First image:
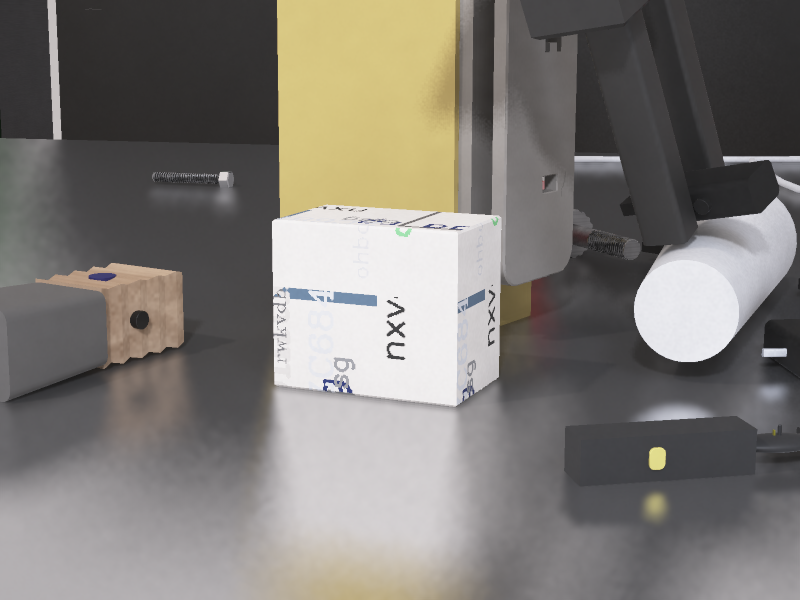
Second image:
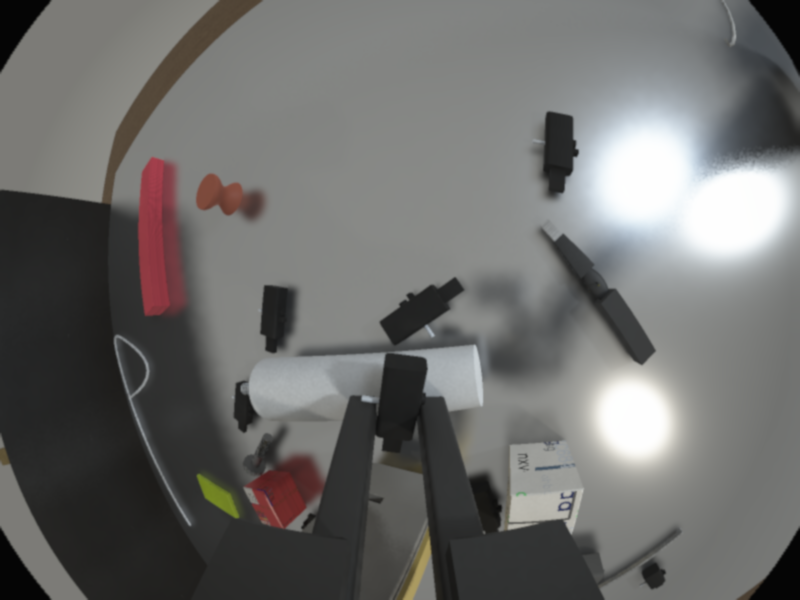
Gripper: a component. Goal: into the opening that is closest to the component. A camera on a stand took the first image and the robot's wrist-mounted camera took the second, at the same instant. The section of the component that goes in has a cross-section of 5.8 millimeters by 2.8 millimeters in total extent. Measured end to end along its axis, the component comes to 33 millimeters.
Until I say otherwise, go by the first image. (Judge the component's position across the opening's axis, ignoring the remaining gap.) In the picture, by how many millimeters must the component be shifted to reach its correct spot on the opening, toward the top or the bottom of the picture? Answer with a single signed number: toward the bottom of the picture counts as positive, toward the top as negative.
-3 mm
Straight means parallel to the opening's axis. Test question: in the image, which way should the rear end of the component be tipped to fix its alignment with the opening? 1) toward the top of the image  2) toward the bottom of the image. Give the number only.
2
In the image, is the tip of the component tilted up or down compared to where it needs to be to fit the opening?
down
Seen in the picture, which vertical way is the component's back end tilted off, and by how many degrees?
Up, 10.6°
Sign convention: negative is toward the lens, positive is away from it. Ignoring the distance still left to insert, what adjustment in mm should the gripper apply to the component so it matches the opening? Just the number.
4
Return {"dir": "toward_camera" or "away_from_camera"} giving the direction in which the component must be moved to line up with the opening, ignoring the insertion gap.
{"dir": "away_from_camera"}
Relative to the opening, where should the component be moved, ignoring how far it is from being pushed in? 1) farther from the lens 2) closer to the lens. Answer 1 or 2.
1
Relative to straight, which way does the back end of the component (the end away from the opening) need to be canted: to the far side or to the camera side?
Far side
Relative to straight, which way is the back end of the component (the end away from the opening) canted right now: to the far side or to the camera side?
Camera side
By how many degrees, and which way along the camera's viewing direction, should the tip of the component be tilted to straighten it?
9.4° toward the camera
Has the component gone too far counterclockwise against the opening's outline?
Yes
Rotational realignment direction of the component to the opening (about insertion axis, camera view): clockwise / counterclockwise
clockwise
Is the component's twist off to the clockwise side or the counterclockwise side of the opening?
counterclockwise
